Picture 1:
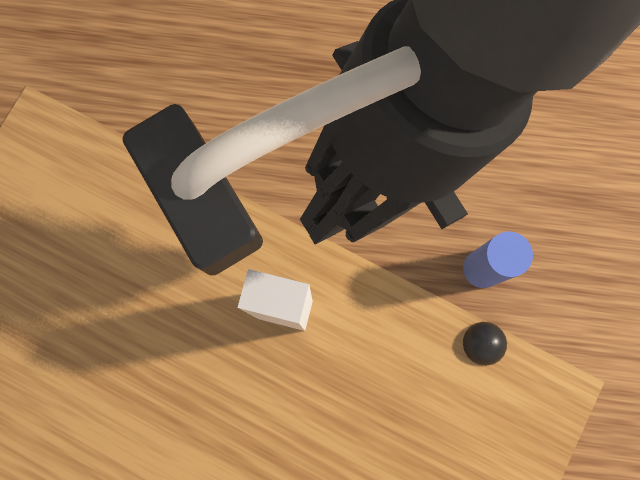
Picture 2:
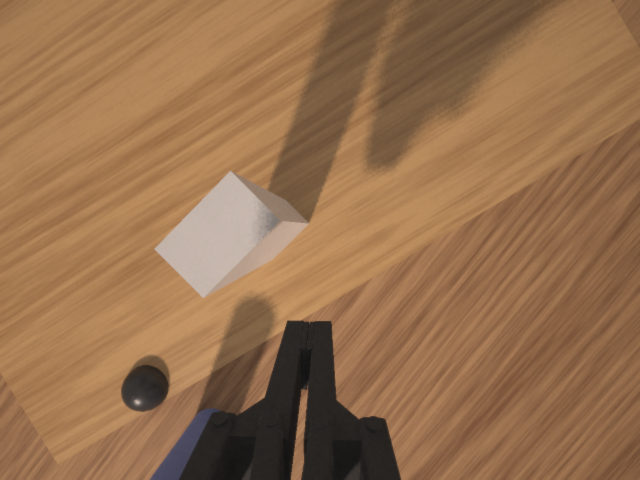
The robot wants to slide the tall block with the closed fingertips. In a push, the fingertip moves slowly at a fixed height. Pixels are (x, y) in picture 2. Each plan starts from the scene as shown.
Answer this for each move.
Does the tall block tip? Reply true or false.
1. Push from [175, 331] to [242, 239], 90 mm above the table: true
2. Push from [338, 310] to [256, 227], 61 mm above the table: true
